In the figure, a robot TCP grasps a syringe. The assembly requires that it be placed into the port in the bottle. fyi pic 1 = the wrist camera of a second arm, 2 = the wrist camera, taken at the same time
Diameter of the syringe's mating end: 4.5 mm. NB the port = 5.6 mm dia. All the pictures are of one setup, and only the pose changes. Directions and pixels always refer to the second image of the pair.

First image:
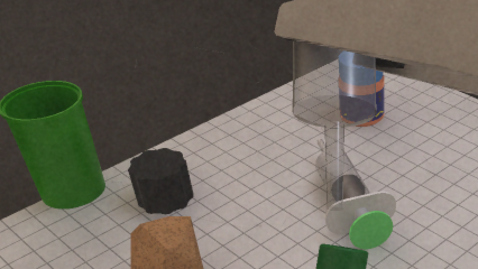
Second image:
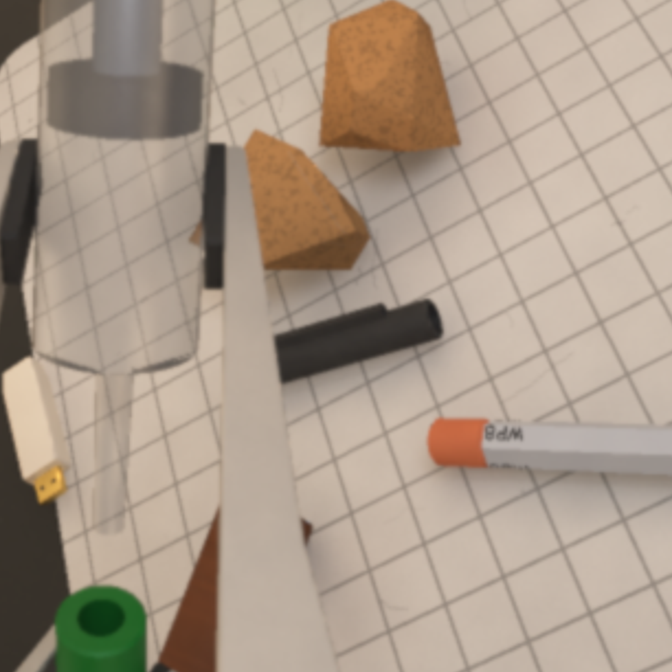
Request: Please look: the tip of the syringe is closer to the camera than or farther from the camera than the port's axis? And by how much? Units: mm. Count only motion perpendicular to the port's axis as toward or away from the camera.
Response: farther, 6.0 mm
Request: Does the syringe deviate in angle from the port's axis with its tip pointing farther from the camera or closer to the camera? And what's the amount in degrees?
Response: closer, 16 degrees
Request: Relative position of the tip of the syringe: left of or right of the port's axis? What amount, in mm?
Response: right, 1.0 mm
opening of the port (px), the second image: [101, 617]

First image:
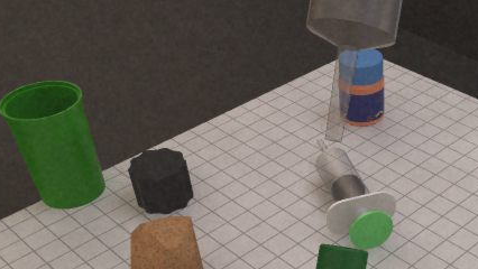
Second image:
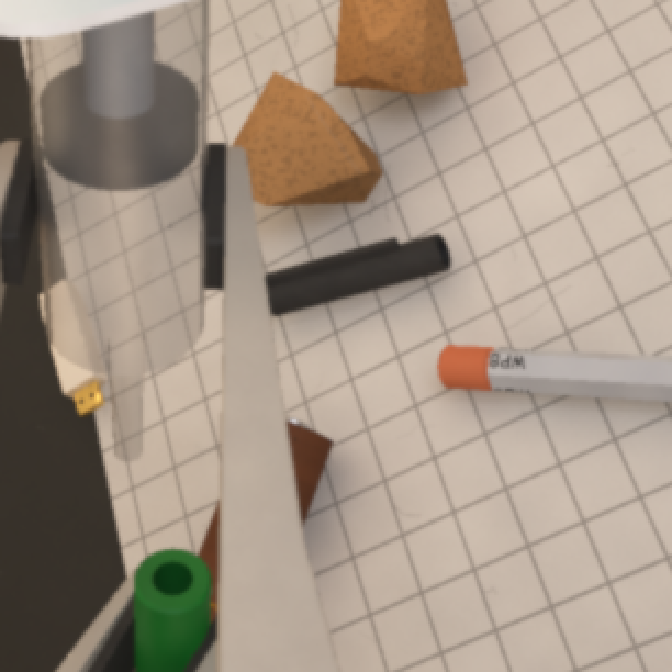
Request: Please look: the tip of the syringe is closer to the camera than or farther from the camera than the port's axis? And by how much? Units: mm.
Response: farther, 2.7 mm
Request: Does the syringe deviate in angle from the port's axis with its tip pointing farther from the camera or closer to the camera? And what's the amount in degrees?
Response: 0 degrees
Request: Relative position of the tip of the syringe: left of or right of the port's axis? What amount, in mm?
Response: left, 5.7 mm
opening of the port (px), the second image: [172, 578]

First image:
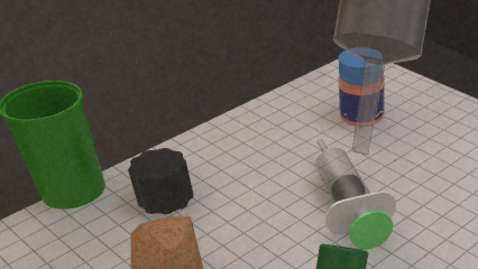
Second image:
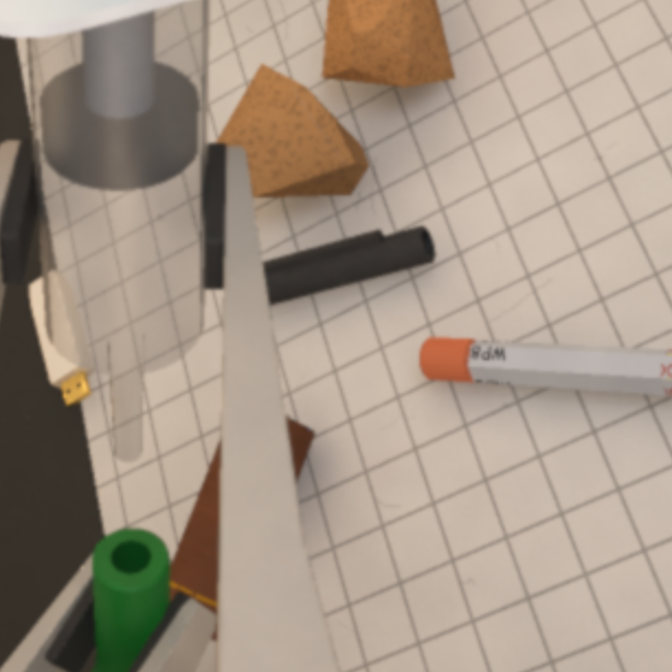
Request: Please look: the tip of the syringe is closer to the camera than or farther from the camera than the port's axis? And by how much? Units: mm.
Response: 0.0 mm
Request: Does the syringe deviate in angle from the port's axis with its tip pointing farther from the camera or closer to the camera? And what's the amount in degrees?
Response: 0 degrees
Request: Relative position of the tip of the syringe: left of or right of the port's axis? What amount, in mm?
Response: 0.0 mm
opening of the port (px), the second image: [130, 557]

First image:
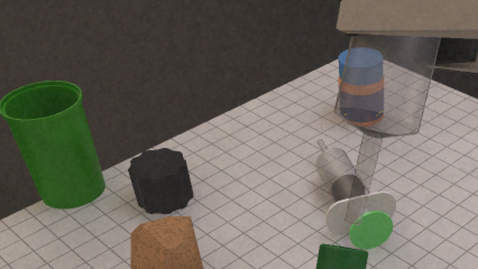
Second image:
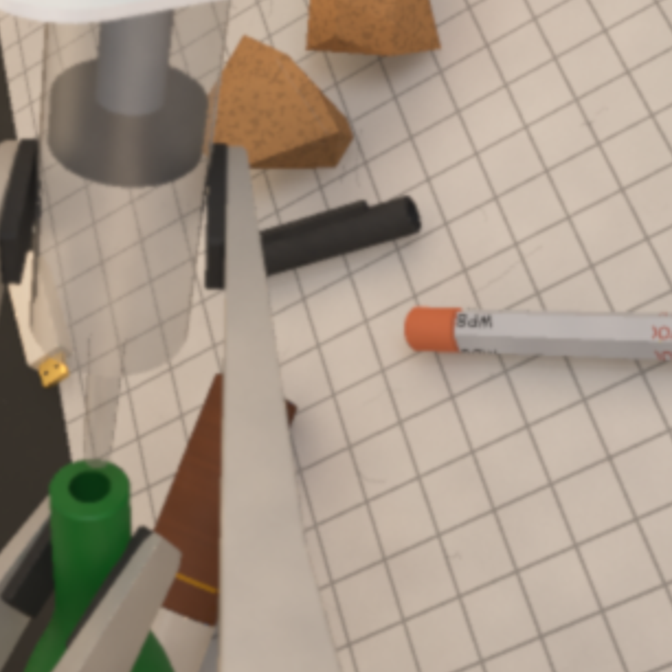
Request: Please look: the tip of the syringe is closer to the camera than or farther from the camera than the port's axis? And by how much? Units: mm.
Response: closer, 0.1 mm
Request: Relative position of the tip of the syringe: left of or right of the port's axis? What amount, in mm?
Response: right, 1.1 mm
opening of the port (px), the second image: [89, 486]
